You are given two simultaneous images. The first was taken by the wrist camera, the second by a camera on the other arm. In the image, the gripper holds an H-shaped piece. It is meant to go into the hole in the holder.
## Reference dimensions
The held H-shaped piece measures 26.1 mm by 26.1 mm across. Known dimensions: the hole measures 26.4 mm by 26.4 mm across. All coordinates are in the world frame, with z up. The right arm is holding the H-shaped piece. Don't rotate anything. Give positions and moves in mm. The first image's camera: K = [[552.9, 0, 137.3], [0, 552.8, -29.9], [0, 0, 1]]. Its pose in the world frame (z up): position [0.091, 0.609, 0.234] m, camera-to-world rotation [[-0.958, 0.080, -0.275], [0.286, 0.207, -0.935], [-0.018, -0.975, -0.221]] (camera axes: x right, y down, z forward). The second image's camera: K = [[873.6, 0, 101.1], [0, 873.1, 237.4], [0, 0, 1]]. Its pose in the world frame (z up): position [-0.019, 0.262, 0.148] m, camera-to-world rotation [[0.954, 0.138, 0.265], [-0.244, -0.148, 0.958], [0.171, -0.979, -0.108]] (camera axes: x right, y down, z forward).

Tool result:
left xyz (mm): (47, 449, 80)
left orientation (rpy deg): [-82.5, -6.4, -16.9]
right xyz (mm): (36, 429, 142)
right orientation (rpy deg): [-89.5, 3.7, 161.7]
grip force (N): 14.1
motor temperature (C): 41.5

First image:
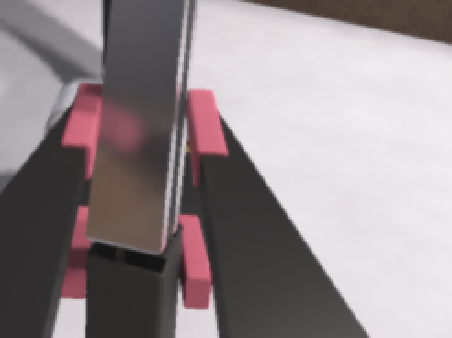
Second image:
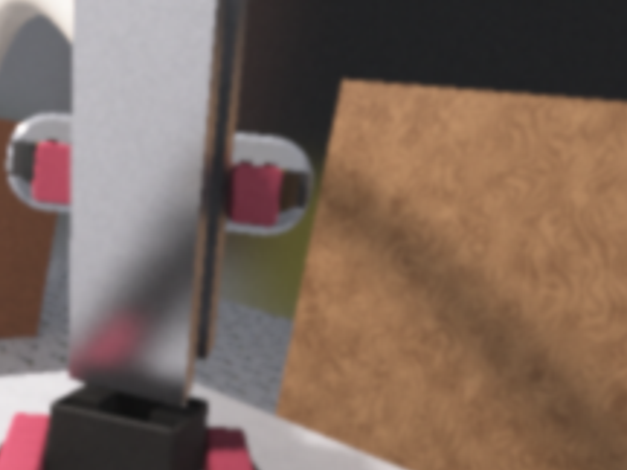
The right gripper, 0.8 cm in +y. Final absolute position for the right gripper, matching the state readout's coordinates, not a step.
(36, 437, 142)
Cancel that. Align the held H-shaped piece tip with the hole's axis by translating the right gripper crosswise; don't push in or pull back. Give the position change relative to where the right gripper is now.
(-4, -6, 0)
